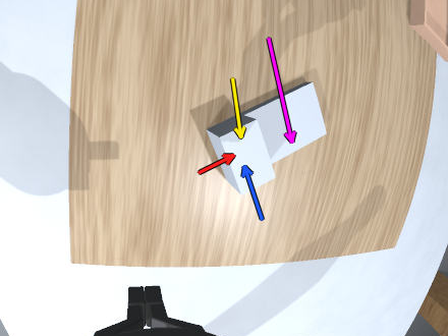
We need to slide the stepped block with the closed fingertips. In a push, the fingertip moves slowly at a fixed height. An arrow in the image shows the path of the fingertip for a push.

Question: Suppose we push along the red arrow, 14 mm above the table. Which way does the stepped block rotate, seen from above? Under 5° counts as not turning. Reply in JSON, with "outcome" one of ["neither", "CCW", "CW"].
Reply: {"outcome": "neither"}
